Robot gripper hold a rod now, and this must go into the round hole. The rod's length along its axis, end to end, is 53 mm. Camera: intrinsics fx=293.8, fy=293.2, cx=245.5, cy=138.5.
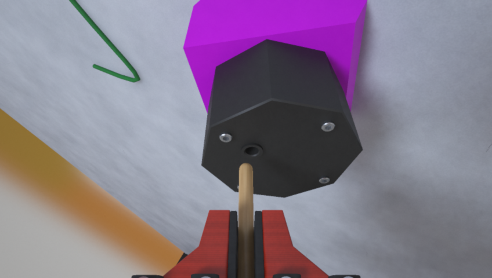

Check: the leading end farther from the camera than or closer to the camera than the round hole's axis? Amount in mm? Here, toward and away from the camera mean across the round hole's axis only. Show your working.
Leading end at (245, 164), round hole at (251, 151)
Gap along the axis ≈ 7.5 mm
Pushed straight in, it lands at (245, 148)
Its miss has a component of 2.9 px closer to the camera
Scale that way ≈ 1.53 px/mm
Offset = 2.9 / 1.53 = 1.9 mm
Answer: Closer, 1.9 mm
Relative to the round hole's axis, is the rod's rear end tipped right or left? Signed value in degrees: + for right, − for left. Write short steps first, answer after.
Leading end at (245, 164)
30 mm back along its center line: (245, 241)
If it were straight, that would be at (245, 241)
The difference has a component of 0.0 px right
At about 3.15 px/mm, that's 0.0 / 3.15 = 0.0 mm
Its rear end leans asin(0.0 / 30) = 0° that way
Answer: 0
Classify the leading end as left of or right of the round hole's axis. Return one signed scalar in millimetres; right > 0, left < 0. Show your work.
Leading end at (245, 164), round hole at (251, 151)
Gap along the axis ≈ 7.5 mm
Pushed straight in, it lands at (245, 148)
Its miss has a component of 5.9 px left
Scale that way ≈ 2.49 px/mm
Offset = 5.9 / 2.49 = 2.4 mm
Answer: -2.4
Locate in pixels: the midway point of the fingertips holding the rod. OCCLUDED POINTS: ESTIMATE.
(246, 226)
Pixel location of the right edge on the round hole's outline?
(258, 151)
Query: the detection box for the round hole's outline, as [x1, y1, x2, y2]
[245, 147, 258, 155]
